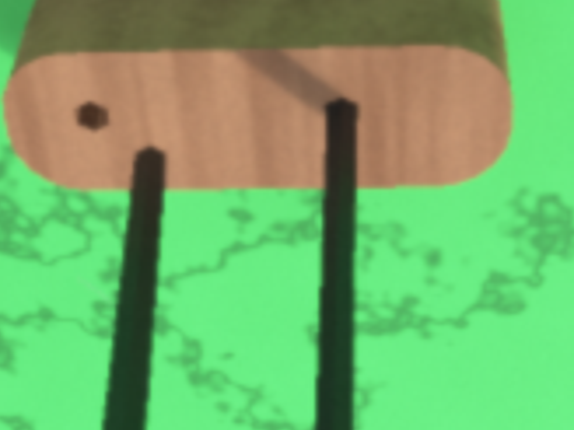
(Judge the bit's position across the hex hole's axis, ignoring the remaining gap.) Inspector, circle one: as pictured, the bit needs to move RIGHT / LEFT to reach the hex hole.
Left

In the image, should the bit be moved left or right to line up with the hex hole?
Left

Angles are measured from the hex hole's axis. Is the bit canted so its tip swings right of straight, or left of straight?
Left

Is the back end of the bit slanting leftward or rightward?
It slants rightward.

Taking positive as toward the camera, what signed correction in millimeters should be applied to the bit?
-3.2 mm

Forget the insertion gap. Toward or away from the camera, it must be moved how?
Away from the camera

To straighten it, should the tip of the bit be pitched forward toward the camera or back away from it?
The tip should be pitched forward toward the camera.

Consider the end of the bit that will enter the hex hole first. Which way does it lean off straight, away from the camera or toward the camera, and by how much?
Away from the camera, 13.4°
